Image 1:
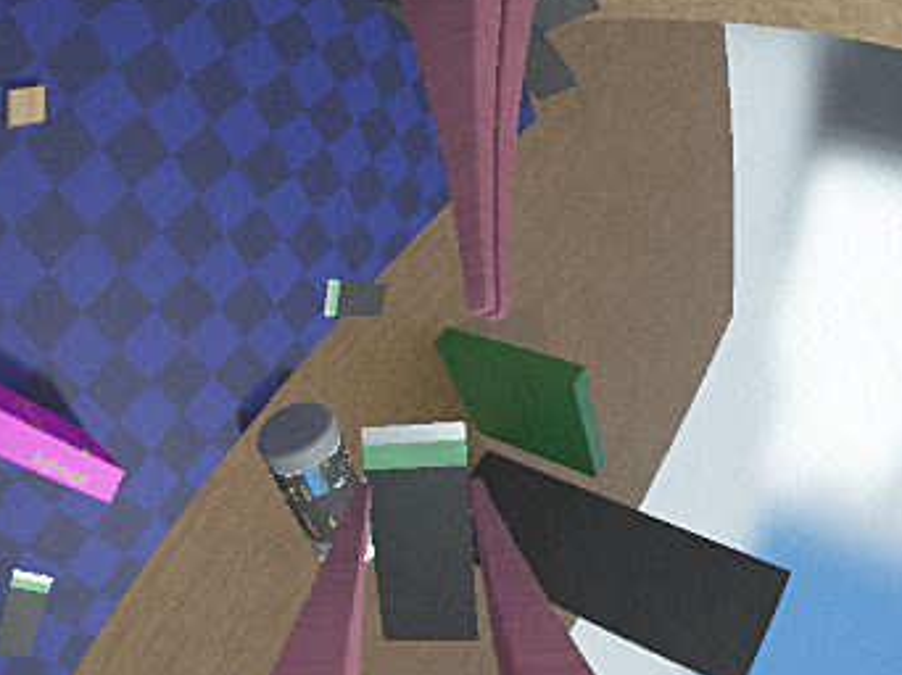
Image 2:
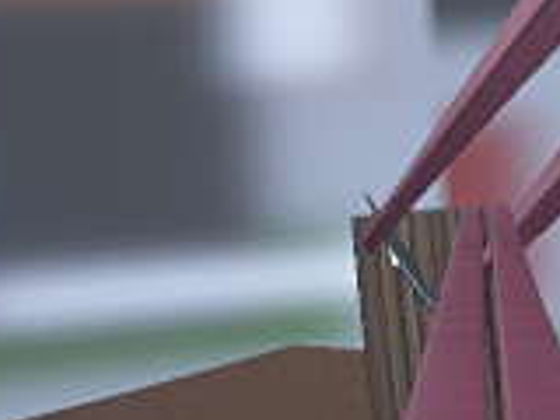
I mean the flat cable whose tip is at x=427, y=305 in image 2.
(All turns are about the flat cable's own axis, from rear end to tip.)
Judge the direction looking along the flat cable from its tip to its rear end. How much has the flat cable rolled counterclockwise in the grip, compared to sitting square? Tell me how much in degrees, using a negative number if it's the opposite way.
-10
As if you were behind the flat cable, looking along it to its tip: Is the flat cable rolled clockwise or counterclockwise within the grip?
counterclockwise
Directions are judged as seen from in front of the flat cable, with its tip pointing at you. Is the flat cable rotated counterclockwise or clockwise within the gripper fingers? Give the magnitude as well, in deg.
clockwise, 10°
